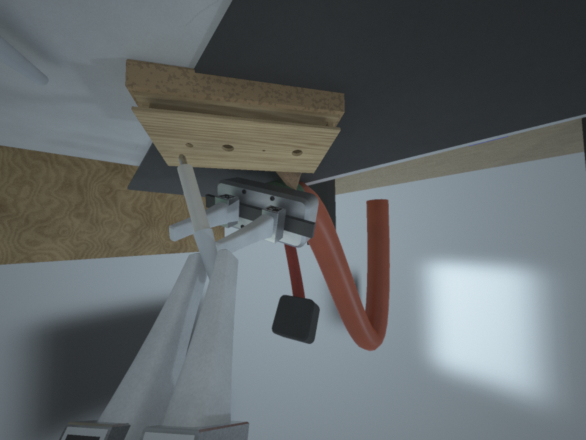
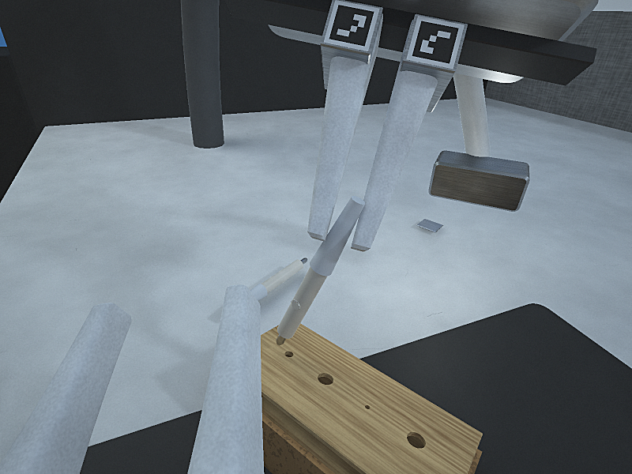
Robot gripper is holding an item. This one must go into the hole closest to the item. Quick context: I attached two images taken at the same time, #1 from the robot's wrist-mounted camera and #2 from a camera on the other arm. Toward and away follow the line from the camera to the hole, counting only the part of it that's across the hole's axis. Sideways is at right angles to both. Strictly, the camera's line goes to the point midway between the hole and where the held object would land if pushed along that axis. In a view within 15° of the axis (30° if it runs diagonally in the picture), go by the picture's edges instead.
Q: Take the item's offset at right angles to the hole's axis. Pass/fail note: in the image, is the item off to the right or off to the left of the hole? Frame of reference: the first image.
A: Off to the left
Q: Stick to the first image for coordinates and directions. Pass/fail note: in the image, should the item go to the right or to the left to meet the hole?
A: To the right
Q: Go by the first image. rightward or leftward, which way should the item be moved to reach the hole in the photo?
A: rightward
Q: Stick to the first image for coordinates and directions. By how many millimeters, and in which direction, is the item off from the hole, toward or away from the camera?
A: 4 mm away from the camera
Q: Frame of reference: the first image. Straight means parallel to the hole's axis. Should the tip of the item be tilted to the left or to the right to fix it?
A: The tip should be tilted to the right.
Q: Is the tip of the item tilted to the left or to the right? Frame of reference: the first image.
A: The tip is tilted to the left.
